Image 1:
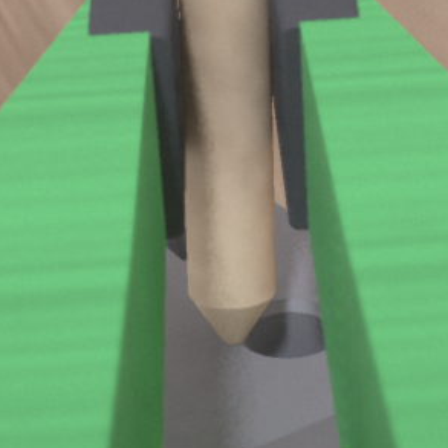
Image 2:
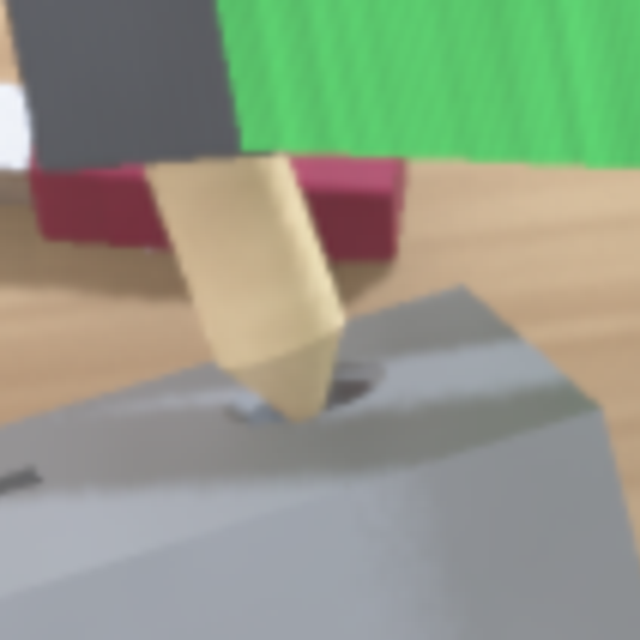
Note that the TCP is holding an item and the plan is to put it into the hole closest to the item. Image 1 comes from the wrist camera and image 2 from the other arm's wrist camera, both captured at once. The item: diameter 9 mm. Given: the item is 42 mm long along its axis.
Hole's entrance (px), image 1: (289, 327)
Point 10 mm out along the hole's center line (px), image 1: (286, 240)
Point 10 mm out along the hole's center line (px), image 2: (269, 254)
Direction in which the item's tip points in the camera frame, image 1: [0.02, 0.99, 0.15]
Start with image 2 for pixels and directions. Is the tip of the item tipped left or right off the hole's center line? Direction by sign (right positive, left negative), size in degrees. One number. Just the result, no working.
5
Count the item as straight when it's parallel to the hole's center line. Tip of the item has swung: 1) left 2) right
2
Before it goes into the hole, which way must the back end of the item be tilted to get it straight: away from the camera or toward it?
The back end must be tilted 3° toward the camera.
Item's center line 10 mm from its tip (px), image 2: (257, 276)
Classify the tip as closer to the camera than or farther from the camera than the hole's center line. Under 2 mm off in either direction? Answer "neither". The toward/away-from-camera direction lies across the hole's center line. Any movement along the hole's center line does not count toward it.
Closer
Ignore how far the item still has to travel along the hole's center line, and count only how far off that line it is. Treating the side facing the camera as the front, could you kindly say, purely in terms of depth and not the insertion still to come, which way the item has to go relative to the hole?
Toward the back
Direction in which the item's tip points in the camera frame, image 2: [0.33, 0.93, 0.15]
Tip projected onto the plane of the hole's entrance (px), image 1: (233, 341)
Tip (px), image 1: (233, 339)
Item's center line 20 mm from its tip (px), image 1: (228, 152)
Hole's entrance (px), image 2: (306, 392)
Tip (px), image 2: (307, 415)
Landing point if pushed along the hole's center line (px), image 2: (308, 418)
